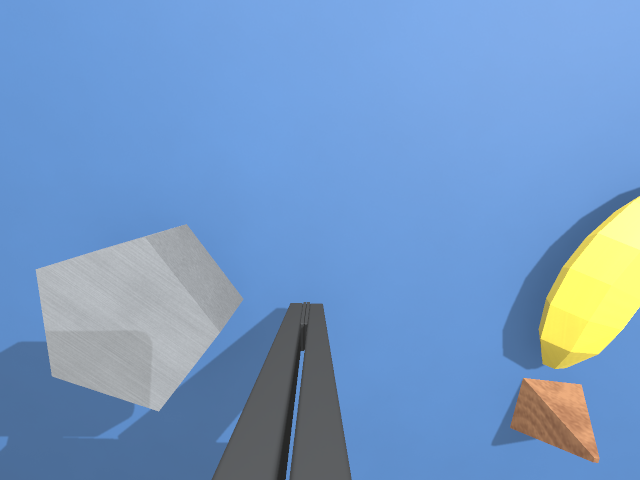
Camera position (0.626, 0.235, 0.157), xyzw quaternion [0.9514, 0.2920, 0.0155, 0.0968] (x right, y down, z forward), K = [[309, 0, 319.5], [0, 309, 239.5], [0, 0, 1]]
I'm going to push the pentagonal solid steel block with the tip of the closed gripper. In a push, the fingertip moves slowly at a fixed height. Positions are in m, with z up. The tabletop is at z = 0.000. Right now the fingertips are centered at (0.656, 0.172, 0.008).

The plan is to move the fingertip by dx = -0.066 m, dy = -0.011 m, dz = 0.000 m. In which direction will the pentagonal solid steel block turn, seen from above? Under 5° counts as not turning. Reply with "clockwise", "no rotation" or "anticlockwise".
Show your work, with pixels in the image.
The push goes from (306, 314) to (186, 261).
In the image, it goes mostly left.
The center of mass is at (147, 310). Projected to the push's height, it's at (158, 302).
The push's line passes above the center of mass.
Pushing left, above the center of mass, turns it counterclockwise.
Answer: anticlockwise

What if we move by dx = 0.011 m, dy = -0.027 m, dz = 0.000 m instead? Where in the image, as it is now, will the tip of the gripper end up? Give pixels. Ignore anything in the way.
(295, 364)

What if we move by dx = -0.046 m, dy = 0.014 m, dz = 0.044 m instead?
(213, 269)

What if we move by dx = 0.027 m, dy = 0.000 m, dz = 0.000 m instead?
(349, 342)

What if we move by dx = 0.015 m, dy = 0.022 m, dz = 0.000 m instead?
(355, 296)

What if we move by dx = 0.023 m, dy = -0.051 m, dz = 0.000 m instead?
(289, 408)
